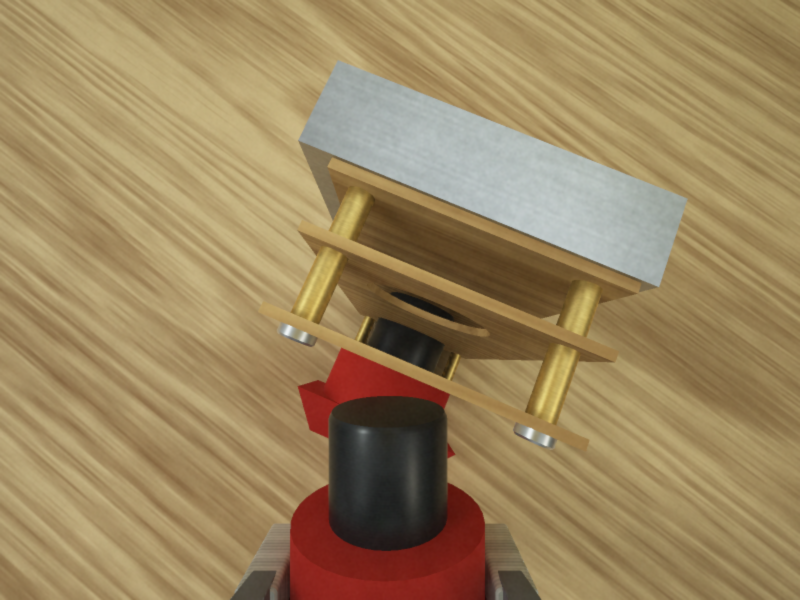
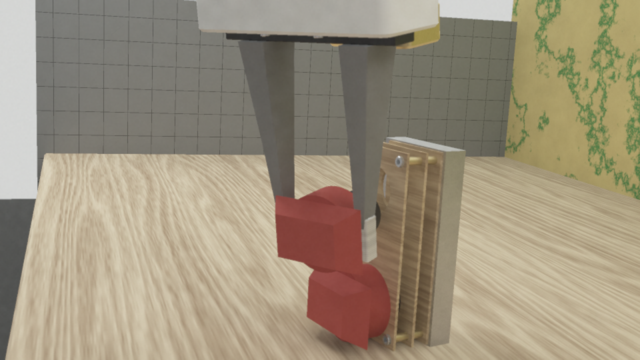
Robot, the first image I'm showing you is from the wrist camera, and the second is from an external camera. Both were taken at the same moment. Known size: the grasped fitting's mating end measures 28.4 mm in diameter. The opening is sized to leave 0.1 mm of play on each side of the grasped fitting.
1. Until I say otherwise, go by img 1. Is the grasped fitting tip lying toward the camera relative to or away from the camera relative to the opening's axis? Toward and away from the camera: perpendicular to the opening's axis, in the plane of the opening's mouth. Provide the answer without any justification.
Away

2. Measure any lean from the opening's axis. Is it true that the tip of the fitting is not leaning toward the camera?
No
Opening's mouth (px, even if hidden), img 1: (402, 370)
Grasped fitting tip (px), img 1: (388, 409)
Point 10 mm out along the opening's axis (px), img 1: (384, 414)
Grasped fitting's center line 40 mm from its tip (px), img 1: (388, 574)
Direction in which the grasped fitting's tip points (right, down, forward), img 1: [0.00, -1.00, 0.00]
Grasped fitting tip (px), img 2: (361, 211)
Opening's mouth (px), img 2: (376, 189)
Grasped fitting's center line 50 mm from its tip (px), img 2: (313, 237)
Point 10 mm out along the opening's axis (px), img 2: (362, 190)
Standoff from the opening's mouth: 10.3 mm
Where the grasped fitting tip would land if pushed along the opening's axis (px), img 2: (375, 210)
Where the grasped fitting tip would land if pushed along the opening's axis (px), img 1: (404, 369)

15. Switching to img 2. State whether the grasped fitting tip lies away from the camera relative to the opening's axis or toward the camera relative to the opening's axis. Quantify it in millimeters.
Away, 2.2 mm
